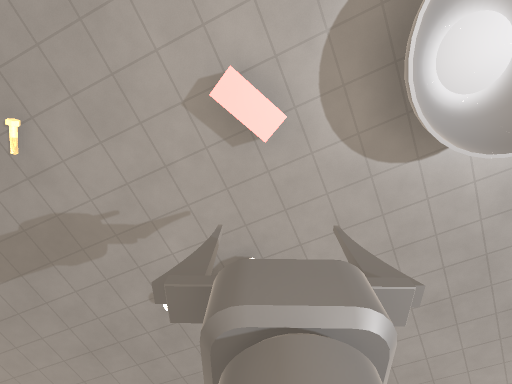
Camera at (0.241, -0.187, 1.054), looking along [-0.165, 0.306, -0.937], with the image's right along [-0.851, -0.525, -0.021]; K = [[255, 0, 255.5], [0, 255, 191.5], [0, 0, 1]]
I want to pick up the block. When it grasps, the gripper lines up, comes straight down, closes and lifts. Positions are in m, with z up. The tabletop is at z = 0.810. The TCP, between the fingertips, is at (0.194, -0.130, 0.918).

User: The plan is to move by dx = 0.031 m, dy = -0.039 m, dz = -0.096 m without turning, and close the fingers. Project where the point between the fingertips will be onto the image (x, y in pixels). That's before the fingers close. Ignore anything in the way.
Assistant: (266, 125)

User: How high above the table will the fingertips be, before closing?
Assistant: 0.011 m

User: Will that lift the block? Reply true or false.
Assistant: false
